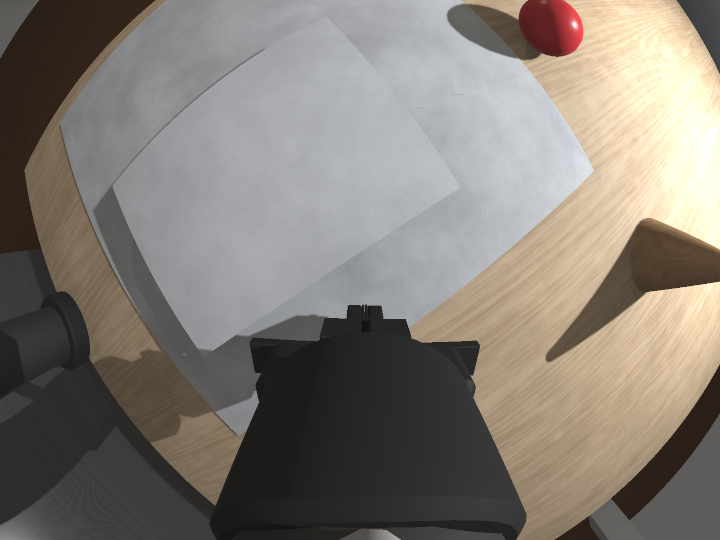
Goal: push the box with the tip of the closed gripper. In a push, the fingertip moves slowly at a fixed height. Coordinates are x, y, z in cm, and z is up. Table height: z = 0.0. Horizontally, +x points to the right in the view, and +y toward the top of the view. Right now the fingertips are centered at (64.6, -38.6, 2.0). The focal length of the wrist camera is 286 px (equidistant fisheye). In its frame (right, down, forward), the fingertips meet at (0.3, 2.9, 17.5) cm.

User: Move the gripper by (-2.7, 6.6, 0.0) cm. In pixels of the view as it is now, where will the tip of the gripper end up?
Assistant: (318, 208)

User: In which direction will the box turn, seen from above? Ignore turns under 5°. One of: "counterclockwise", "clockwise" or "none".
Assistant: counterclockwise

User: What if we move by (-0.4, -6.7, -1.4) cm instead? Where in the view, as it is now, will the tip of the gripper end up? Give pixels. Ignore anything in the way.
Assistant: (357, 396)

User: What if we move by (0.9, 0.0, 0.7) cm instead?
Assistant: (378, 320)

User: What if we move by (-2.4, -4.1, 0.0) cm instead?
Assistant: (327, 375)

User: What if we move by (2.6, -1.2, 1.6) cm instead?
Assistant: (409, 345)
